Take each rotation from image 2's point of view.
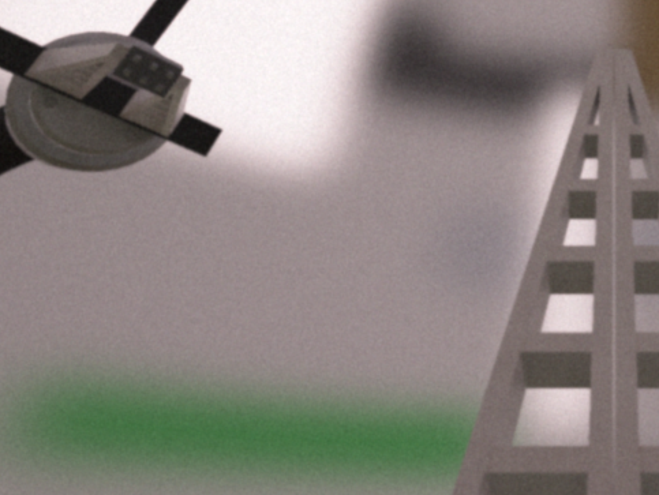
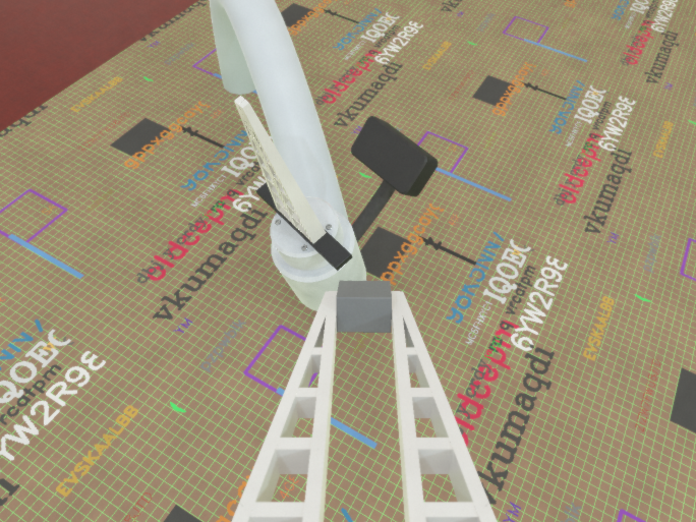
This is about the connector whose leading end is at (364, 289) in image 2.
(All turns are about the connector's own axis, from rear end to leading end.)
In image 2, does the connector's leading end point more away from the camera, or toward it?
away
